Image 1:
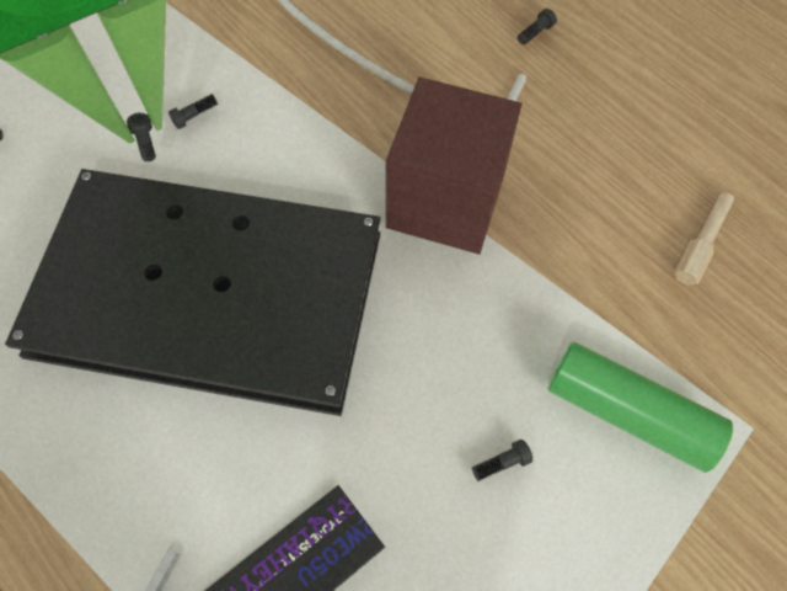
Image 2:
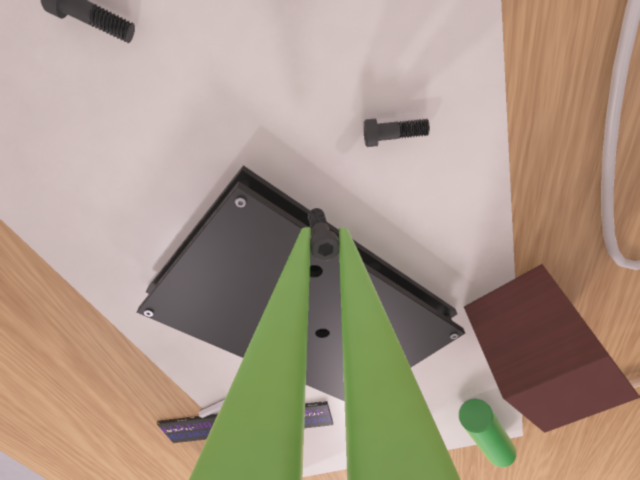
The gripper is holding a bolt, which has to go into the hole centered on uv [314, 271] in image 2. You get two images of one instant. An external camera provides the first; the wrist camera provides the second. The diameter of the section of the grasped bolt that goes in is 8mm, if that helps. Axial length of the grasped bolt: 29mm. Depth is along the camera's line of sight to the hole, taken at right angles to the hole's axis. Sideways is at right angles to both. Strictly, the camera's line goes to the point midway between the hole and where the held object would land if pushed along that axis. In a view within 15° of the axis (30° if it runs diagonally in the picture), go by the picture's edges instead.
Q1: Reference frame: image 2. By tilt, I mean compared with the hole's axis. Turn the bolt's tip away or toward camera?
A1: toward

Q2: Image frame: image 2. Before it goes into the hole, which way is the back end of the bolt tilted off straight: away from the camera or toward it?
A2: The back end is tilted 4.3° toward the camera.

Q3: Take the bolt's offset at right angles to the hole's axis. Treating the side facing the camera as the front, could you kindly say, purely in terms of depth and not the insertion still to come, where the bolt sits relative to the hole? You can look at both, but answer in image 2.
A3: In front of it

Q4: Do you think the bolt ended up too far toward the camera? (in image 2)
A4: Yes

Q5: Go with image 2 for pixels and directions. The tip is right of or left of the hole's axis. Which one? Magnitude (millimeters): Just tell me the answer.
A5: right, 1.8 mm

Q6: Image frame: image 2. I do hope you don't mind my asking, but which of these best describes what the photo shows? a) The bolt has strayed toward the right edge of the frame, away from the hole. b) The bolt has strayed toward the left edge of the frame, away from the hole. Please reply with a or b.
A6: a

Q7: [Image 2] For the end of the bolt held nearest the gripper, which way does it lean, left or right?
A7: right

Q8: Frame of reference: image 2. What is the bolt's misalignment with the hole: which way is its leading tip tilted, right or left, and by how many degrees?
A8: Left, 6.8 degrees

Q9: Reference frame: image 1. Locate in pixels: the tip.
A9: (148, 157)

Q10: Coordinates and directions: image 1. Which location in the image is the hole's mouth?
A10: (174, 212)

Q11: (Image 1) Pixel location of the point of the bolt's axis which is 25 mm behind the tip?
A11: (139, 124)

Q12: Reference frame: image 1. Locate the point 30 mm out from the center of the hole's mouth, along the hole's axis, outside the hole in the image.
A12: (159, 181)

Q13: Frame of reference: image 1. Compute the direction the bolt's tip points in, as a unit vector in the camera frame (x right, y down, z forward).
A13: [-0.07, 0.55, 0.83]

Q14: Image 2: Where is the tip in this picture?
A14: (316, 215)

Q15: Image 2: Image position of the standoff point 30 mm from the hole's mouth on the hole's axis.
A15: (315, 314)

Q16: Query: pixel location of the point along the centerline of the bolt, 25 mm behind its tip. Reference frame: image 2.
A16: (324, 244)

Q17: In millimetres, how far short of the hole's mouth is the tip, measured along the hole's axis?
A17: 2.9 mm

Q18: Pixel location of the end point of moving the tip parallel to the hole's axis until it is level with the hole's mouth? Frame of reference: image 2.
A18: (315, 211)

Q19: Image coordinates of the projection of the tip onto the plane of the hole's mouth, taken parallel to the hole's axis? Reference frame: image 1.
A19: (150, 160)

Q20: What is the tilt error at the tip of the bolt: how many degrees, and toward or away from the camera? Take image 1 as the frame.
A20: 4.6° toward the camera

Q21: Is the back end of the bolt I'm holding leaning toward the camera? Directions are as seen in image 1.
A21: No.
